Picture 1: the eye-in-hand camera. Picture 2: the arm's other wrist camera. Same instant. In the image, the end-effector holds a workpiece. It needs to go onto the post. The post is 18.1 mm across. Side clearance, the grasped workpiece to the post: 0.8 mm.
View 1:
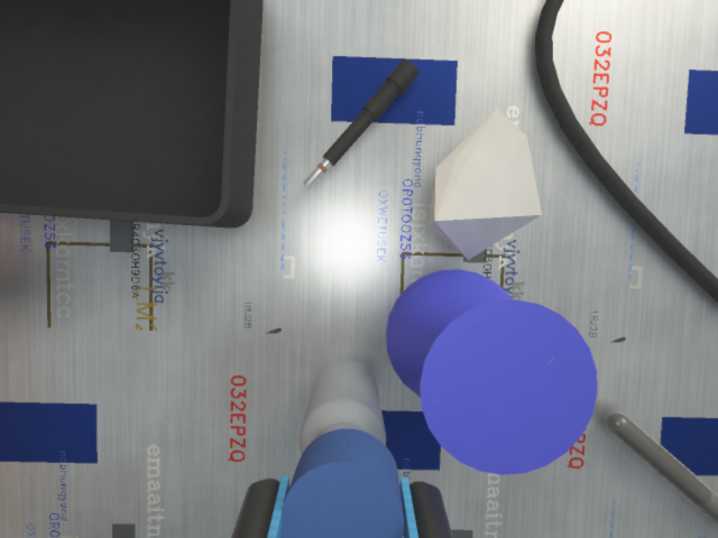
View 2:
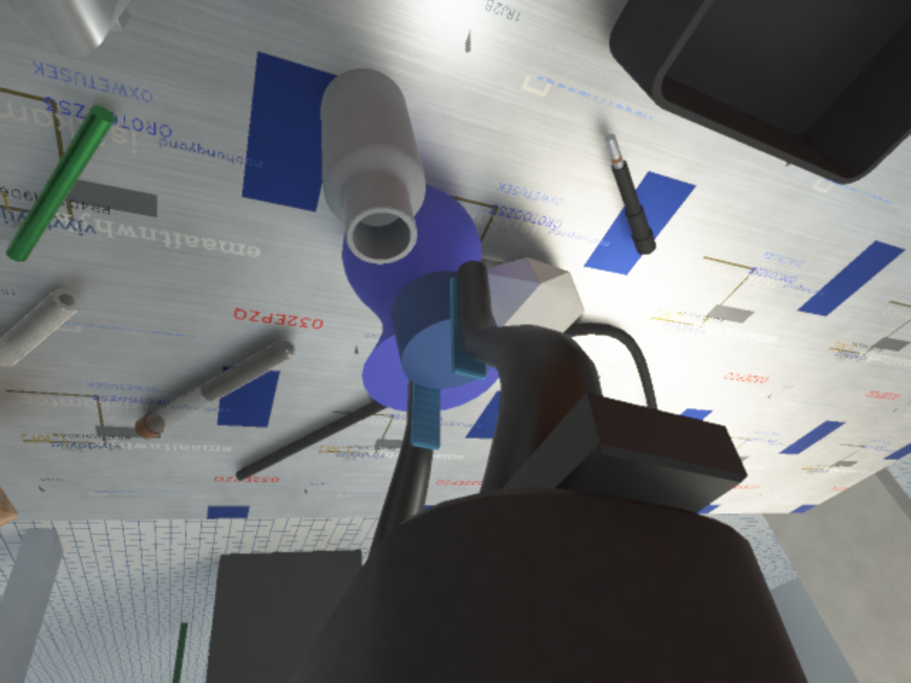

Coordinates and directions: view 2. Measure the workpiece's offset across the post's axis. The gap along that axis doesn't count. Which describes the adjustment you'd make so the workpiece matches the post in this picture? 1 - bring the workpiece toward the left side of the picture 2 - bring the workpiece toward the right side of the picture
1

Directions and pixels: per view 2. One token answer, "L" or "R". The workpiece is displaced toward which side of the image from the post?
R

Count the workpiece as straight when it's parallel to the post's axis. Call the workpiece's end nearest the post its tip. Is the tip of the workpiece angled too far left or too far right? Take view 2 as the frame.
Too far left

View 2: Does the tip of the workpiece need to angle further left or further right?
Further right

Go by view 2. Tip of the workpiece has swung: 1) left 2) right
1

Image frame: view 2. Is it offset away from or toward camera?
Away

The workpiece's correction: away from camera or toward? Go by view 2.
Toward the camera.
